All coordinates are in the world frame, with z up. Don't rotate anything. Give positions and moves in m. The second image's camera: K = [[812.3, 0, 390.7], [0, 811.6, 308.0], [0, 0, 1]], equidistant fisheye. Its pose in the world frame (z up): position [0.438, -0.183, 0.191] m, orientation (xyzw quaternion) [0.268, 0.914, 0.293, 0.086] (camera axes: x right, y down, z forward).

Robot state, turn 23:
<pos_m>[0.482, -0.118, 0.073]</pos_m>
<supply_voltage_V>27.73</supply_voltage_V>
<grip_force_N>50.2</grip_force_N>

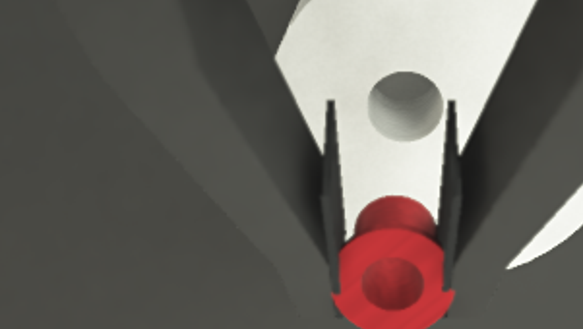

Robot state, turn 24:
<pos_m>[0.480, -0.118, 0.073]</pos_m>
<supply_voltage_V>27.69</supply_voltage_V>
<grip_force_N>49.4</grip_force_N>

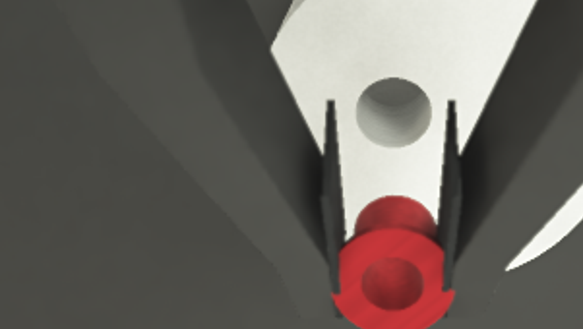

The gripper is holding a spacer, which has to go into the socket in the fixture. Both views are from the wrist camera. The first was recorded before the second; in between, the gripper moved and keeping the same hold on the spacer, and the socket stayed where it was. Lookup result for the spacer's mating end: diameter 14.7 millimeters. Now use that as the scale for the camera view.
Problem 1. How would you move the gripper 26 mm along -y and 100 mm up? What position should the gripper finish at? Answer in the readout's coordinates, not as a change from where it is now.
[0.480, -0.144, 0.173]

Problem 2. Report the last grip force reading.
49.4 N

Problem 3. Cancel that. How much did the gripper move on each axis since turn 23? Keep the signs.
[-0.002, 0.000, 0.000]

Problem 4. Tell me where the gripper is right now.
[0.480, -0.118, 0.073]
